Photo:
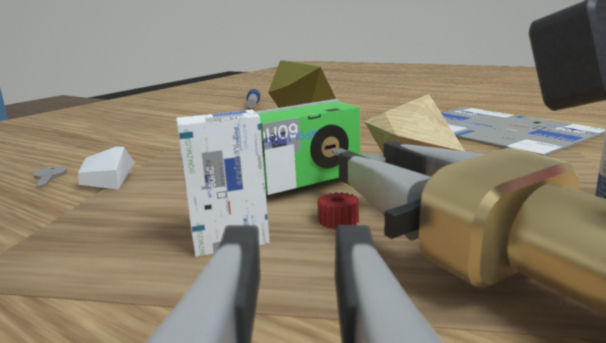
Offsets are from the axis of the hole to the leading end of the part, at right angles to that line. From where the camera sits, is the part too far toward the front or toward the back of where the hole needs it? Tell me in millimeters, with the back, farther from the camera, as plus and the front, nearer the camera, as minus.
-4.2 mm
